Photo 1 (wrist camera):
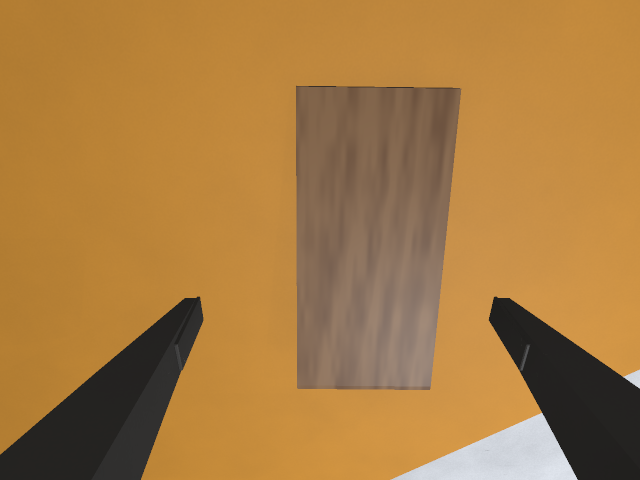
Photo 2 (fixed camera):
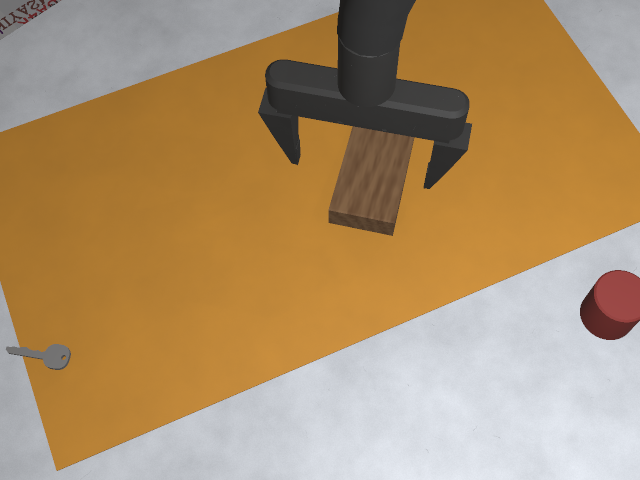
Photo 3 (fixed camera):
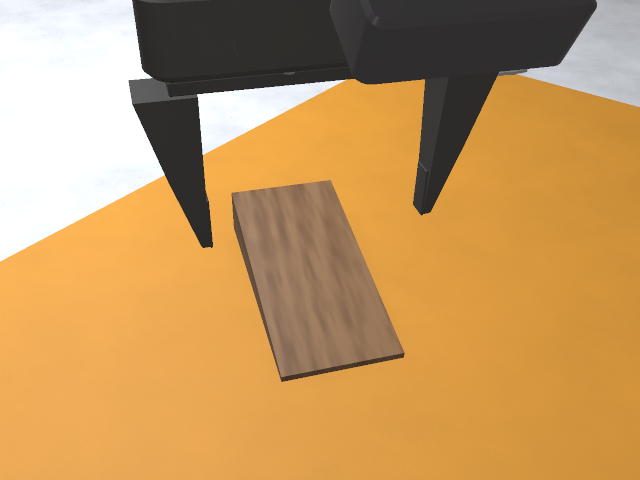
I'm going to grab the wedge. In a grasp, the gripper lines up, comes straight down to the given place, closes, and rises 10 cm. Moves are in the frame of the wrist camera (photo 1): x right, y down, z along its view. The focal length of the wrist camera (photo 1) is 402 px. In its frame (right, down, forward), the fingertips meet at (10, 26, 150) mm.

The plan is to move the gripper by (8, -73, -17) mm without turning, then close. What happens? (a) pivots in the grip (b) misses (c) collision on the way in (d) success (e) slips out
b
